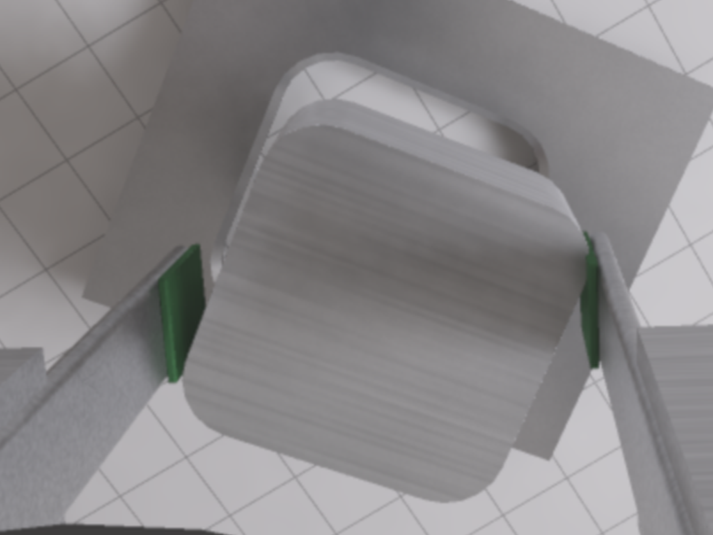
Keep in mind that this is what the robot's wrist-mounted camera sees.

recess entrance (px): (381, 220)
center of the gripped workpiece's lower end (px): (390, 274)
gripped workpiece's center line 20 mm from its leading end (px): (387, 314)
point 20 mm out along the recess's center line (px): (379, 247)
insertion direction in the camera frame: [-0.10, -0.20, 0.97]
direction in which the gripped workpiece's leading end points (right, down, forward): [-0.09, -0.22, 0.97]
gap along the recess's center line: 34 mm
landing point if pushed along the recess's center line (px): (392, 224)

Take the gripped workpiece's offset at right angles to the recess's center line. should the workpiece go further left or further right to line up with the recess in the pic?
further left

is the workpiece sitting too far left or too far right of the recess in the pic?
too far right

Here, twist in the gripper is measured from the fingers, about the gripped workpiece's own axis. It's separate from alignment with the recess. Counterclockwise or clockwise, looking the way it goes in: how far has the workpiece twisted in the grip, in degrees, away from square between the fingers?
clockwise, 24 degrees

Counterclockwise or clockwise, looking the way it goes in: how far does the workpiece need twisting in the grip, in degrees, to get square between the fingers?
counterclockwise, 24 degrees

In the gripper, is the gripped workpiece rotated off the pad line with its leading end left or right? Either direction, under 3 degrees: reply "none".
left

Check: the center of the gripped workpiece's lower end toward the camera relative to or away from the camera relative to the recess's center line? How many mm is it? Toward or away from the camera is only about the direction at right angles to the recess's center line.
away, 1 mm
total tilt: 1 degree
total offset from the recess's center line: 3 mm
